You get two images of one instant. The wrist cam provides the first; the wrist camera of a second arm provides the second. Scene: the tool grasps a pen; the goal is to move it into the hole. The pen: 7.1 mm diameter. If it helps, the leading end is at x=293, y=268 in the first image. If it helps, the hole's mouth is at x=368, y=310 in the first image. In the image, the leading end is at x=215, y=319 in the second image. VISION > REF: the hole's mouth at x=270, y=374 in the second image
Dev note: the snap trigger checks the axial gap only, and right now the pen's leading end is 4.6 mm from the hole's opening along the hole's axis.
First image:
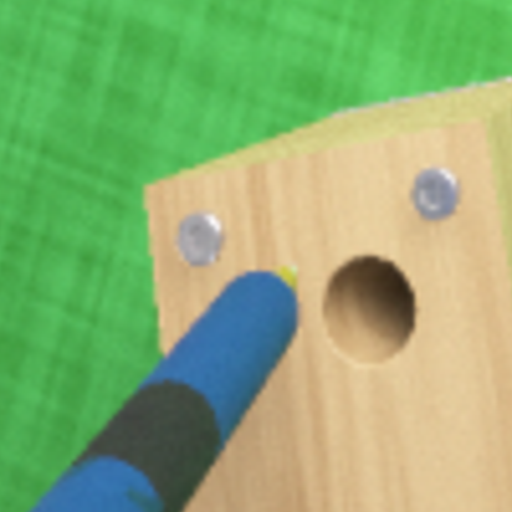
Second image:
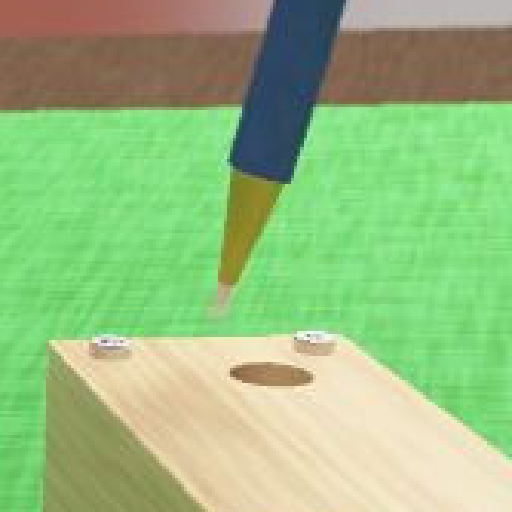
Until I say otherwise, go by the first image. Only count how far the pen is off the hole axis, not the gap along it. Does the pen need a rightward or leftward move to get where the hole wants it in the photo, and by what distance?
Rightward, 6 mm

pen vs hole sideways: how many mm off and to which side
6 mm, left

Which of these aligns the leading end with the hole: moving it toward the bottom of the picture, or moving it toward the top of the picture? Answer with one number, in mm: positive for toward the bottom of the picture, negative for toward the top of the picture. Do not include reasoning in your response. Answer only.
4

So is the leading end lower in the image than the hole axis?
no

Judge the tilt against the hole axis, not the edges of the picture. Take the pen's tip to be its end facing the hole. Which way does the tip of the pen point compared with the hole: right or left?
Left

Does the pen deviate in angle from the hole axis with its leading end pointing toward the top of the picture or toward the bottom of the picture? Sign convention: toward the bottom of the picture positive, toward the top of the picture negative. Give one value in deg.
-1
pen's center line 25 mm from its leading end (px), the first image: x=231, y=350
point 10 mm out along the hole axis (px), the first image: x=327, y=339
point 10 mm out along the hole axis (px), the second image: x=278, y=280
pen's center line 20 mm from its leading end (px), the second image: x=271, y=131
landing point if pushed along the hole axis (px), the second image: x=212, y=361
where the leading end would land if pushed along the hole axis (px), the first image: x=312, y=257

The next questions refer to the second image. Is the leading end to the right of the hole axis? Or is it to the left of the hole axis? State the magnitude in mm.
left, 6 mm

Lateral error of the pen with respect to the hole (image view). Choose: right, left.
Left
